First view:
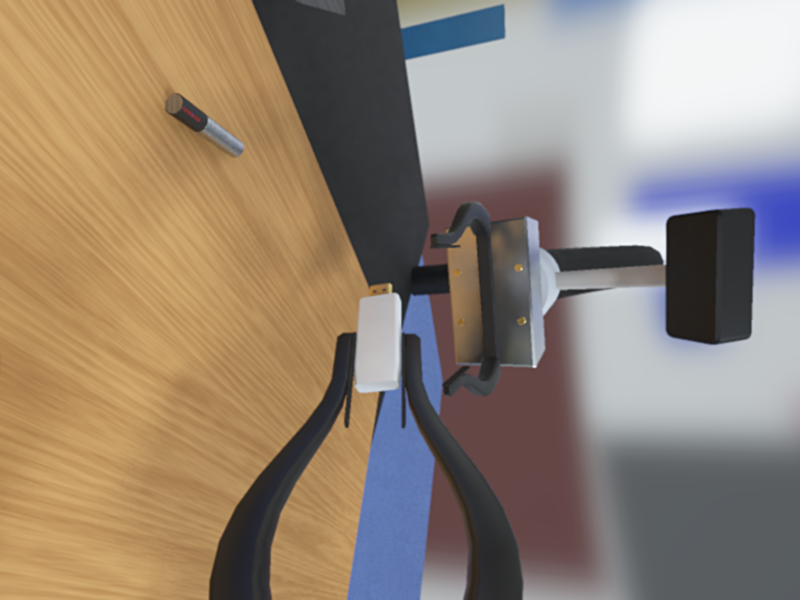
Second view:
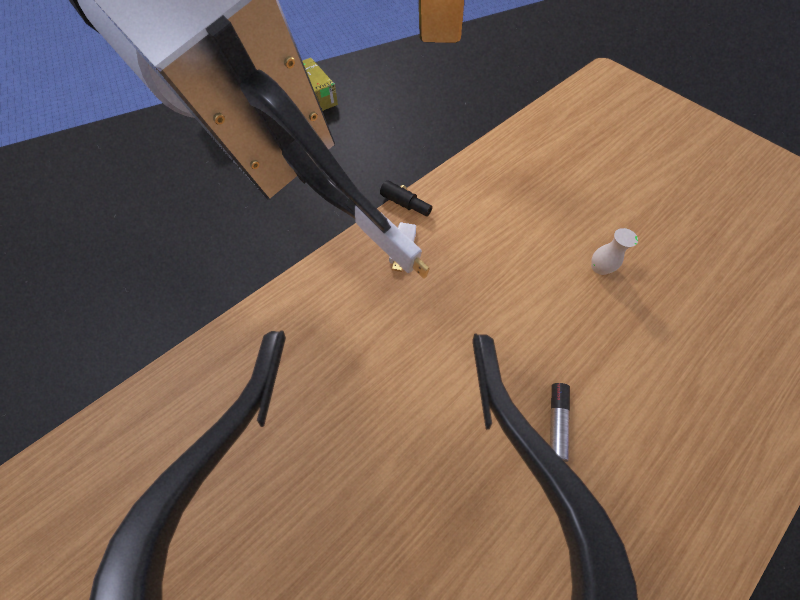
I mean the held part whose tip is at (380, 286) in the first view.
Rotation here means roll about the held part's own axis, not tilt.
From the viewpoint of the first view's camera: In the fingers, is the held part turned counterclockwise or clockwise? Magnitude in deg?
14.1° counterclockwise
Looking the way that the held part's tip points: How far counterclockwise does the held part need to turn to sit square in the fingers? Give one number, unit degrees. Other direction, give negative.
-14.1
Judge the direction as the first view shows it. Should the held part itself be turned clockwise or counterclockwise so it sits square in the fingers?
Clockwise
